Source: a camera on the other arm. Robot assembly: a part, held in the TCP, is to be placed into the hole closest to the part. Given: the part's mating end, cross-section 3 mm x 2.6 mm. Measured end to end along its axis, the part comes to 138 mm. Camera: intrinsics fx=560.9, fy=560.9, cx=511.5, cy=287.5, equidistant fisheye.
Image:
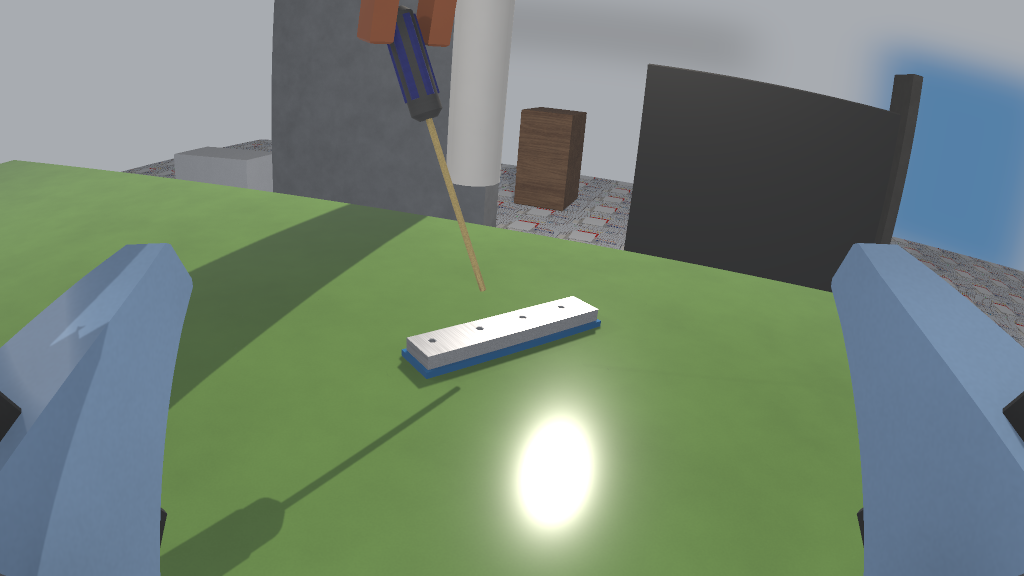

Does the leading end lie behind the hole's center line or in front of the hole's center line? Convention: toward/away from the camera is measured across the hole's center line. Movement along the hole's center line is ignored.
In front
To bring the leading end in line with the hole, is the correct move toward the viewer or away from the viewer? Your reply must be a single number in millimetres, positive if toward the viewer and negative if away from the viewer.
-4.7
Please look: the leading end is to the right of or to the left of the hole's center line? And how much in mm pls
Right, 0.5 mm
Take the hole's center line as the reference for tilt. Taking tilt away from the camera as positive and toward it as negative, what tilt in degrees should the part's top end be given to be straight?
-6°
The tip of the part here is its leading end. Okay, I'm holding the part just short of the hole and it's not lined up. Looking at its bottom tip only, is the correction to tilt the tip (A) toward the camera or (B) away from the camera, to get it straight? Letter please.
B
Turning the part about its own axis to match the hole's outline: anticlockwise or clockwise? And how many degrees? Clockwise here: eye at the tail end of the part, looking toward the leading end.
Hard to tell from this view: probably between 11° clockwise and 61° anticlockwise. A closer look or another angle would help.
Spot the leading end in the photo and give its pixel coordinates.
[483, 290]
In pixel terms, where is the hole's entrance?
[479, 328]
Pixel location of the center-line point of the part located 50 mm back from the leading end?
[451, 189]
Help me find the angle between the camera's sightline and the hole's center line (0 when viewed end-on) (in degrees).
63°
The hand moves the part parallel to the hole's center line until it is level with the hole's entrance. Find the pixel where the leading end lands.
[480, 332]
